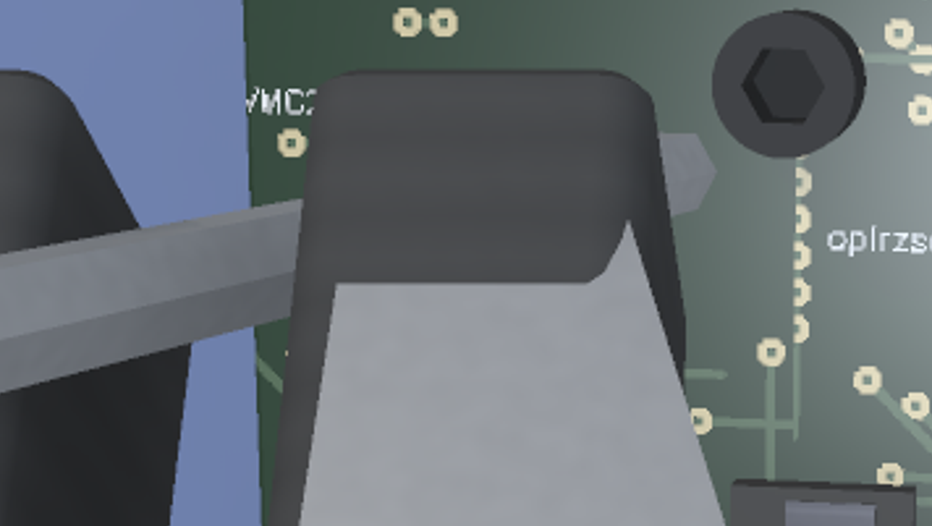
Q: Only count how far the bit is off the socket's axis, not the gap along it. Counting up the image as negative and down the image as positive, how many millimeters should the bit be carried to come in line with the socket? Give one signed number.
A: -1.5 mm
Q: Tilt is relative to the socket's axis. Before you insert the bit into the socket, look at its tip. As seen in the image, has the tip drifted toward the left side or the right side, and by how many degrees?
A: The right side, 13 degrees
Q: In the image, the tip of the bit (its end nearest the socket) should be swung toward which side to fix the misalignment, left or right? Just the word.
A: left
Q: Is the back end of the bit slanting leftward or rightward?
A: It slants leftward.
